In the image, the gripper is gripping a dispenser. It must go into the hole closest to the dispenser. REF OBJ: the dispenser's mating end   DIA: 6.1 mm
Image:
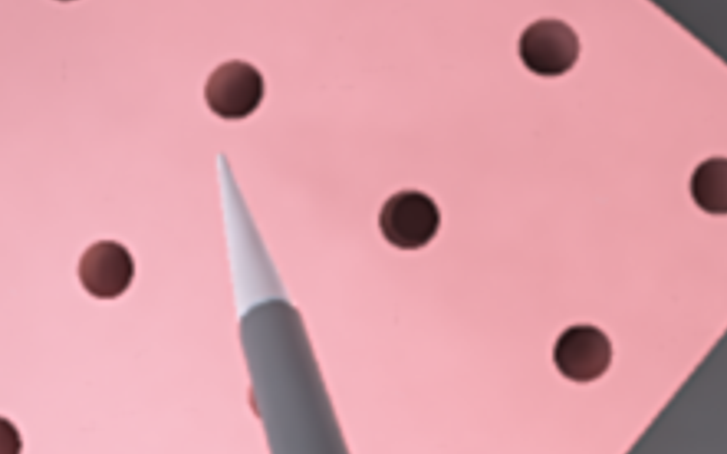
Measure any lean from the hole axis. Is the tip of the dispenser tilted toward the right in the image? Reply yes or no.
no
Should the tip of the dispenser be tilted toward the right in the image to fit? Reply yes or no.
yes
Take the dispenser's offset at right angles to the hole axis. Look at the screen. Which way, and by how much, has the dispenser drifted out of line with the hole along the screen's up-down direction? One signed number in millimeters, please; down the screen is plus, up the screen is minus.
+9.5 mm
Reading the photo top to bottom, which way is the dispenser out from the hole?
Toward the bottom
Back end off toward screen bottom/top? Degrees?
Toward screen bottom, 27.5°
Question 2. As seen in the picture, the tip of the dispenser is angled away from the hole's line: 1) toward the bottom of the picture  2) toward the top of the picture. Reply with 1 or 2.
2
